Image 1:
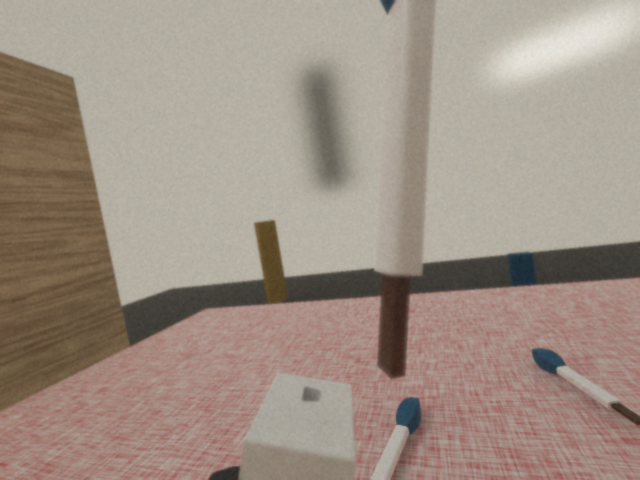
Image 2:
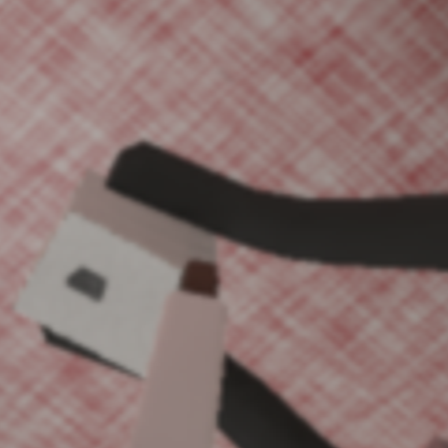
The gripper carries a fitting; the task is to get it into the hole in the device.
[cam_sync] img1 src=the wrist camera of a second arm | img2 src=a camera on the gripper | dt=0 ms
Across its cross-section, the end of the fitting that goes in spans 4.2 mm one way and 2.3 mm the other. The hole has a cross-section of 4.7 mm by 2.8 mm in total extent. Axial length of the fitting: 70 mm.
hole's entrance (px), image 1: x=311, y=394
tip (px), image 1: x=391, y=371
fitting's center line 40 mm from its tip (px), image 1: x=408, y=52
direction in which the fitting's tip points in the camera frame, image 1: [-0.06, 1.00, -0.02]
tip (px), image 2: x=201, y=270
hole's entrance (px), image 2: x=88, y=283
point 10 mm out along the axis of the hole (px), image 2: x=78, y=313
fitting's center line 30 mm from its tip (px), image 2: x=178, y=402
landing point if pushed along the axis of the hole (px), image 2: x=202, y=246
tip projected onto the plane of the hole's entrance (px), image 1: x=382, y=442
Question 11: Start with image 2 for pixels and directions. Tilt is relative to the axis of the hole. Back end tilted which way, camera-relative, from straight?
Away from the camera.
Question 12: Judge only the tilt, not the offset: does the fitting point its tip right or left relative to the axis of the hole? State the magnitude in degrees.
right, 3 deg
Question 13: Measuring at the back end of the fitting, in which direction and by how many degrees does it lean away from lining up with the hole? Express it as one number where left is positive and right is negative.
+3°
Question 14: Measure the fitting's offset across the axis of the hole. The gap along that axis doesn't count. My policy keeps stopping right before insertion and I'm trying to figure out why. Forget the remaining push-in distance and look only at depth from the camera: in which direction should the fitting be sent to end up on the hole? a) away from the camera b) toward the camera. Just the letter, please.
a
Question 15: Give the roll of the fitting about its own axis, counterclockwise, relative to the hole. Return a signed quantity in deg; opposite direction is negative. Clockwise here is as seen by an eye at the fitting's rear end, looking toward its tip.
17
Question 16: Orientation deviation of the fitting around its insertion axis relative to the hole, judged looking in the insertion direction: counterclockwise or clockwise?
counterclockwise
